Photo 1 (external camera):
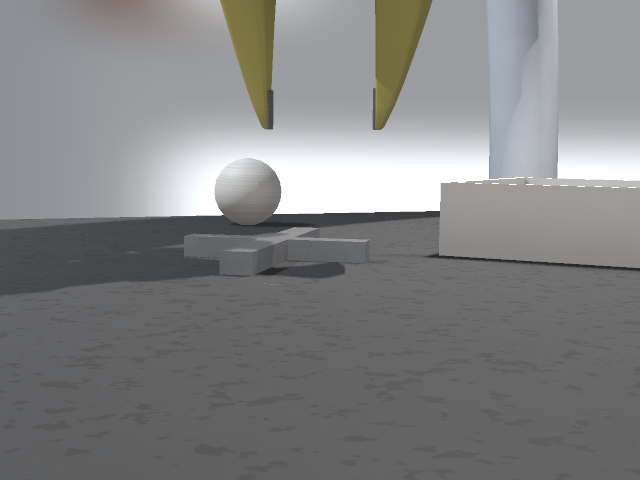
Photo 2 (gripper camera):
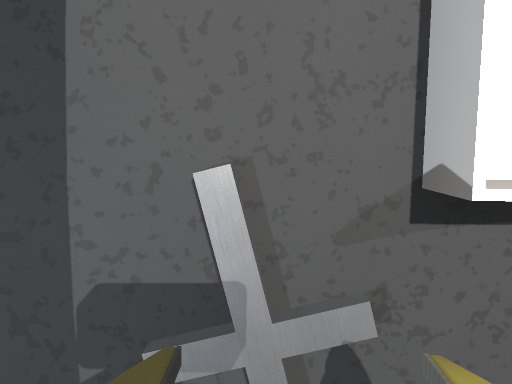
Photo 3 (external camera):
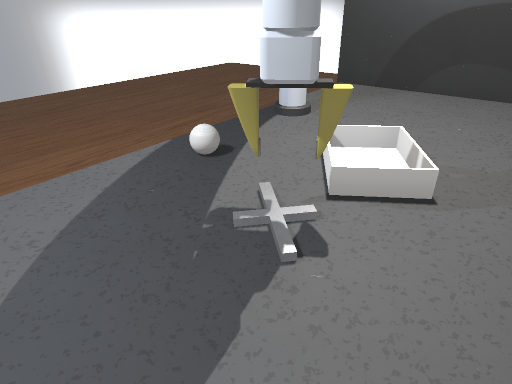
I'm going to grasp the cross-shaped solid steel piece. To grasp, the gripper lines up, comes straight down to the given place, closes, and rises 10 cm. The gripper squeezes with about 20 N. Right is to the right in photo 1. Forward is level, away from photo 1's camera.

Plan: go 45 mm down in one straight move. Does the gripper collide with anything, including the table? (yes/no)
no
